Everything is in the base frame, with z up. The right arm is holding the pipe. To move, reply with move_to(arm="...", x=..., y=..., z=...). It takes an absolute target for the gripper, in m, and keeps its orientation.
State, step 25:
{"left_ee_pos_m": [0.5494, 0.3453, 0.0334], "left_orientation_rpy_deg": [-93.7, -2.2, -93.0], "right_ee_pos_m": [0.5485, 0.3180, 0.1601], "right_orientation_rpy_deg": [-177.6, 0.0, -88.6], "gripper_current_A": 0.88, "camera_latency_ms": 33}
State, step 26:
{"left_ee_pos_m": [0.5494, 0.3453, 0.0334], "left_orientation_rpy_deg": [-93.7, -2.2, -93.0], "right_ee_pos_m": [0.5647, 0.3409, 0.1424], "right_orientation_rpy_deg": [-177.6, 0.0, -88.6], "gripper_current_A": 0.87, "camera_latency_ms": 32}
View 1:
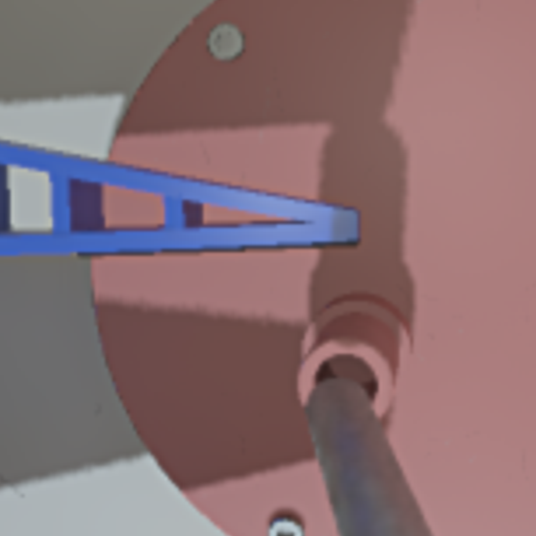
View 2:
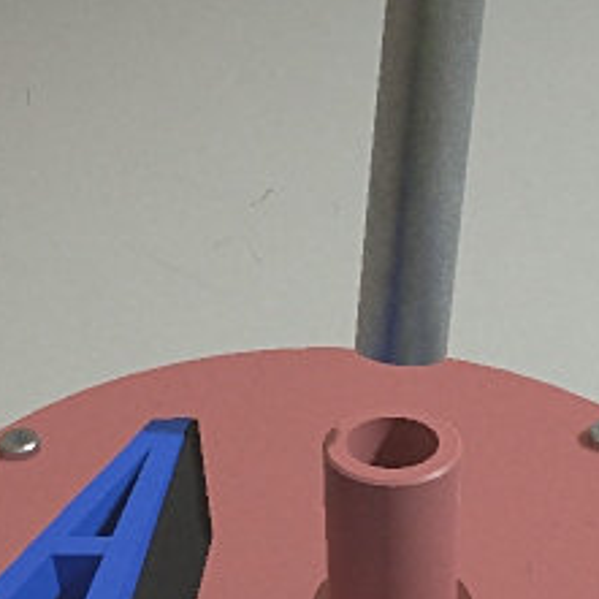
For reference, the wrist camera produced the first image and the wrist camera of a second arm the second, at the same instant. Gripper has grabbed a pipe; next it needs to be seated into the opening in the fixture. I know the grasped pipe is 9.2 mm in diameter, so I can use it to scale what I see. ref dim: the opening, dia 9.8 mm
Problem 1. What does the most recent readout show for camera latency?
32 ms

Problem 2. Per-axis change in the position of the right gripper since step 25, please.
[0.0162, 0.0229, -0.0177]
